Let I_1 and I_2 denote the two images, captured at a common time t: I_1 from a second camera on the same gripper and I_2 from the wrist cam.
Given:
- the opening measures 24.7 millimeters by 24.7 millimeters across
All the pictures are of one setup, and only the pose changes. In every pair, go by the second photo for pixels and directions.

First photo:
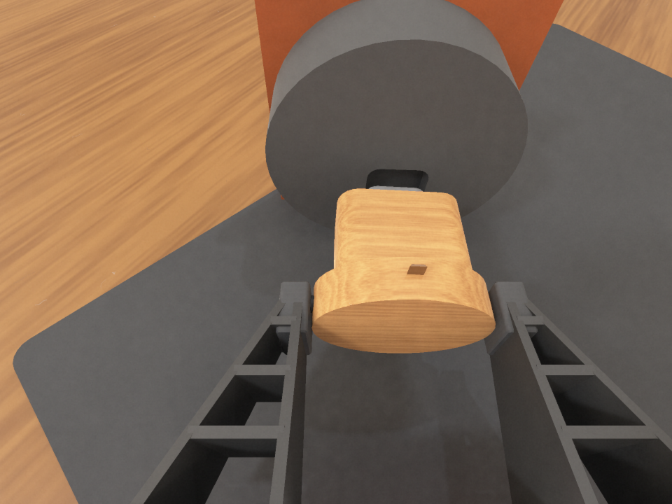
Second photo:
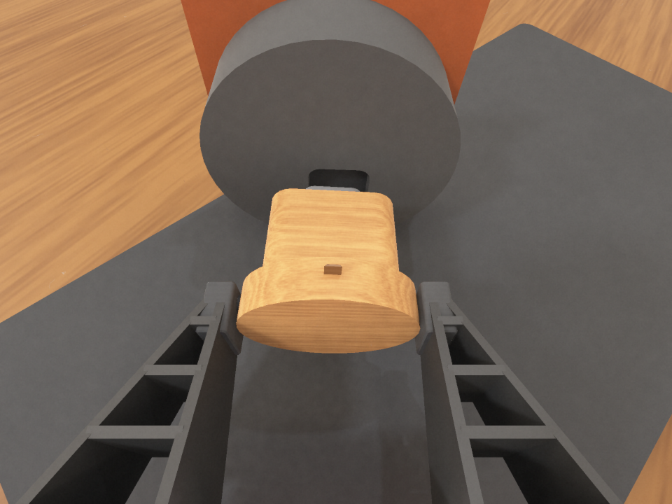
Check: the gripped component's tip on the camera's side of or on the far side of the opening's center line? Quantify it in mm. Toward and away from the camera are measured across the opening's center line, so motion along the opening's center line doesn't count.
Camera's side, 2.2 mm
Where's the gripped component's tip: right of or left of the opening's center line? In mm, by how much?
Left, 2.5 mm
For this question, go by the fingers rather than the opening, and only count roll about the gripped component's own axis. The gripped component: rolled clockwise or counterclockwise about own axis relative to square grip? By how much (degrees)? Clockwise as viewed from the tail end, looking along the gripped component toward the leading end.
Clockwise, 4 degrees
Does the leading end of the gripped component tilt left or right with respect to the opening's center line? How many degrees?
0 degrees
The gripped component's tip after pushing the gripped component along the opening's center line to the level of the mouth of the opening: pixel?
x=332, y=187

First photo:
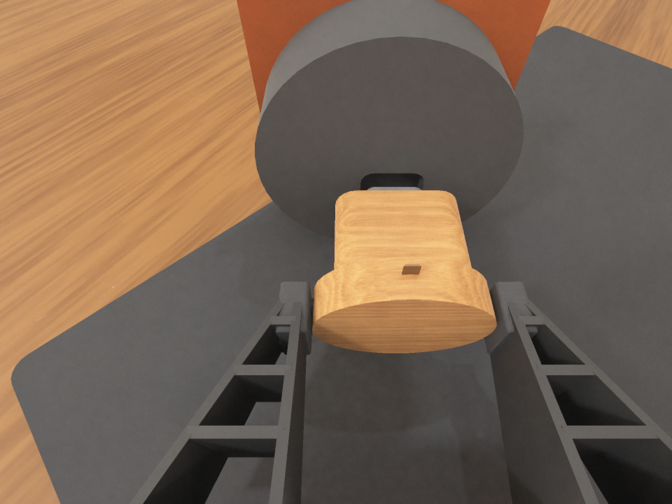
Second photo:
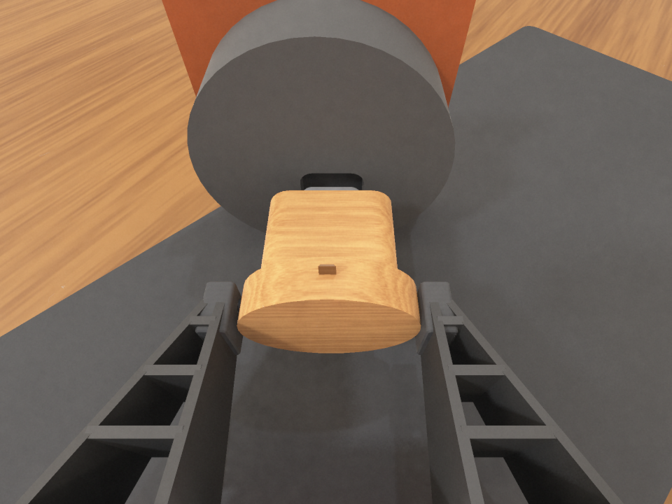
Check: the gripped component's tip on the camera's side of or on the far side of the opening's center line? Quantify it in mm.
0.0 mm
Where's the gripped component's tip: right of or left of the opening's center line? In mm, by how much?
0.0 mm
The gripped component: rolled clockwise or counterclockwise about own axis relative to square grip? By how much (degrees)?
0 degrees
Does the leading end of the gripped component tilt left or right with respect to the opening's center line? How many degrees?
0 degrees
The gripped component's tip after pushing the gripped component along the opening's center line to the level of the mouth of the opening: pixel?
x=332, y=195

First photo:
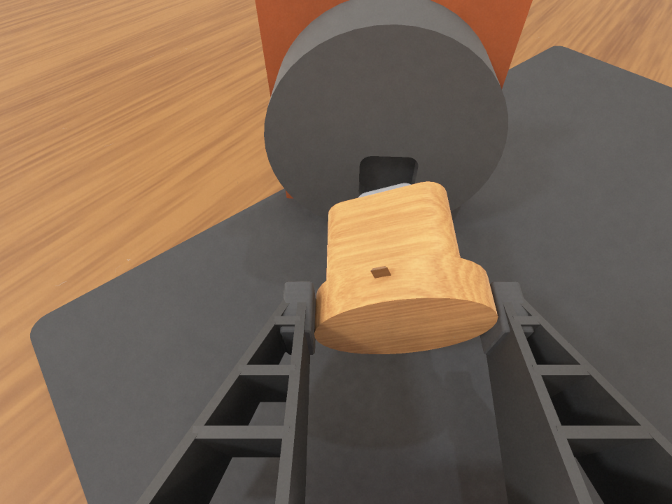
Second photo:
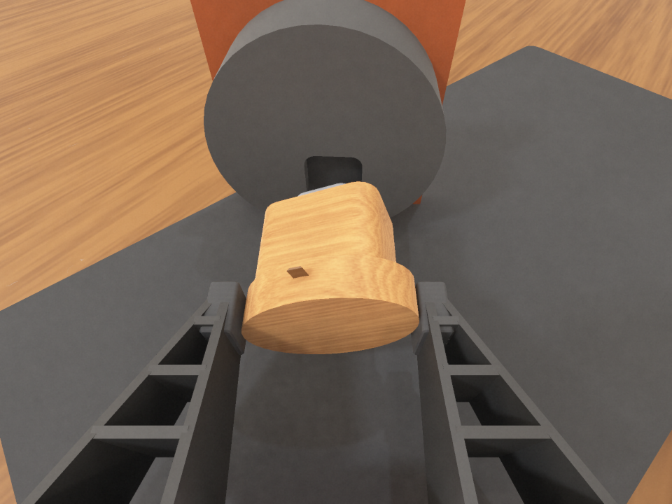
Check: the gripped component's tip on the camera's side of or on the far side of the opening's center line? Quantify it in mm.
Camera's side, 3.9 mm
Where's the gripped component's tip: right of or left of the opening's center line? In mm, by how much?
0.0 mm
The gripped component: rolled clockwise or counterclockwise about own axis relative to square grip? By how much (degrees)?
Counterclockwise, 20 degrees
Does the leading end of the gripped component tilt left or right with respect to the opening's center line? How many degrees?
Left, 3 degrees
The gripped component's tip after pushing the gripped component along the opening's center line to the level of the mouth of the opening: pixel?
x=334, y=172

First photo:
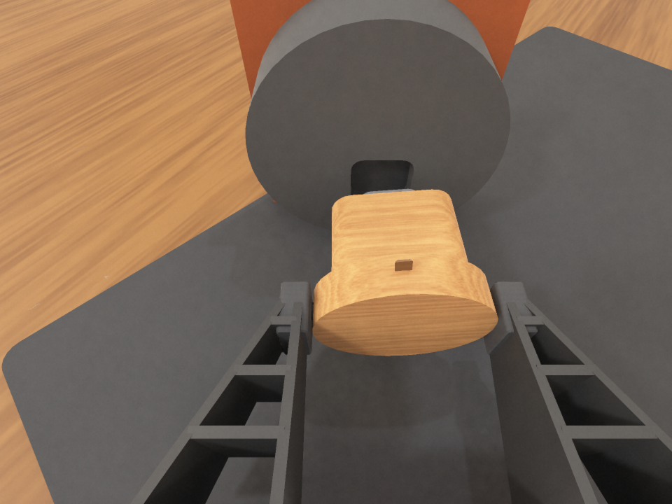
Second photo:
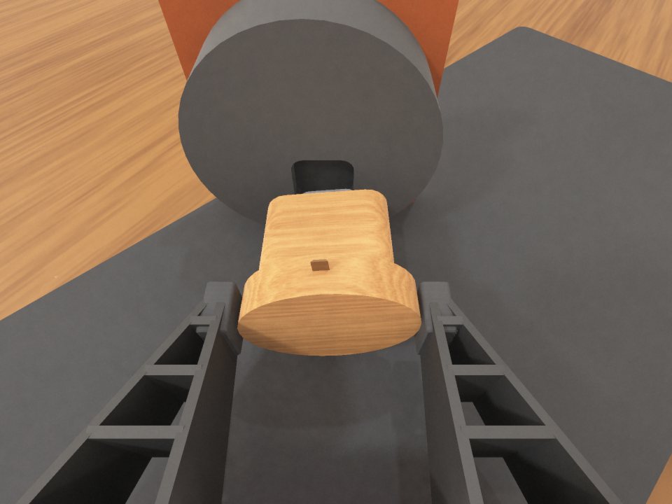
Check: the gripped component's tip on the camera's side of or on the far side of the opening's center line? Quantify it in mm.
Far side, 4.1 mm
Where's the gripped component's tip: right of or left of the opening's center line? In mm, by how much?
Right, 3.2 mm
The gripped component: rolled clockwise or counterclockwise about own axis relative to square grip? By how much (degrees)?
Counterclockwise, 5 degrees
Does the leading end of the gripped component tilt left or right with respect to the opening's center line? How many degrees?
Left, 1 degree
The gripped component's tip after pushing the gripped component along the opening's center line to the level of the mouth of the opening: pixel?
x=330, y=191
